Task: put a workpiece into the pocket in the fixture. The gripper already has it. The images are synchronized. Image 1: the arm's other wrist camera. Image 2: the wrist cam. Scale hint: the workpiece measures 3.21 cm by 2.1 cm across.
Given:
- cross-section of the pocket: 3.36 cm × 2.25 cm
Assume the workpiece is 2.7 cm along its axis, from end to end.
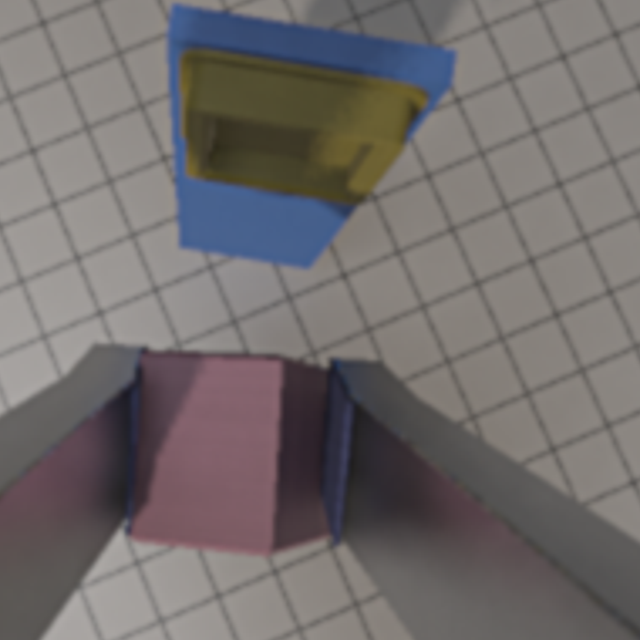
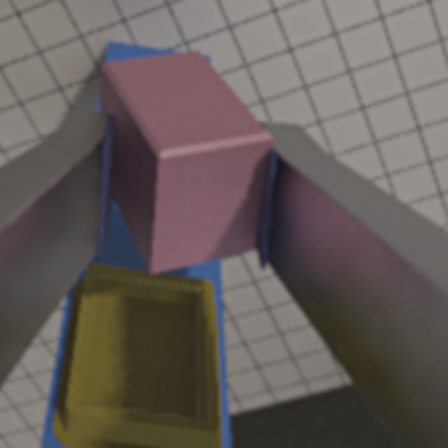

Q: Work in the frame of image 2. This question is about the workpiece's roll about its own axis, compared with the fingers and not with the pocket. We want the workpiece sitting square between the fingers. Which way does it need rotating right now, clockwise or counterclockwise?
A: It needs rotating clockwise, by 22°.

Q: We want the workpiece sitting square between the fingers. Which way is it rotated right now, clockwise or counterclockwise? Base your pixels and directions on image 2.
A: Right now it's rotated counterclockwise, by 22°.

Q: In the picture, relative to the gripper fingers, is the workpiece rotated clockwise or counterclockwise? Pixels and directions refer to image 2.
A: It's rotated counterclockwise.

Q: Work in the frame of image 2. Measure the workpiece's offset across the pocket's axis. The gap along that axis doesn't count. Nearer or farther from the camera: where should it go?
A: nearer

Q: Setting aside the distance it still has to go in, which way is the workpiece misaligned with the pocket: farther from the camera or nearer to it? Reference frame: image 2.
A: Farther

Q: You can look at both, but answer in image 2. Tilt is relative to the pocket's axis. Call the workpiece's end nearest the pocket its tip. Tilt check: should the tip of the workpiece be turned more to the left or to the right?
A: left

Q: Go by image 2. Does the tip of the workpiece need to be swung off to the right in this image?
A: No.

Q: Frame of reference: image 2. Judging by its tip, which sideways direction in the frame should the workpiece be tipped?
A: Left

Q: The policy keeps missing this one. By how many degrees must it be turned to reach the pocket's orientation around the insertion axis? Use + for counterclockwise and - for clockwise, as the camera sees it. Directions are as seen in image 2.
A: -22°

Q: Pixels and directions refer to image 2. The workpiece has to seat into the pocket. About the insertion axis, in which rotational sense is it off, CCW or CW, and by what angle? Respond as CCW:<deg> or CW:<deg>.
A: CCW:22

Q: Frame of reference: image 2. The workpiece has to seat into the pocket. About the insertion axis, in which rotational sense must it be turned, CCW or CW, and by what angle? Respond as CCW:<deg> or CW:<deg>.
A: CW:22
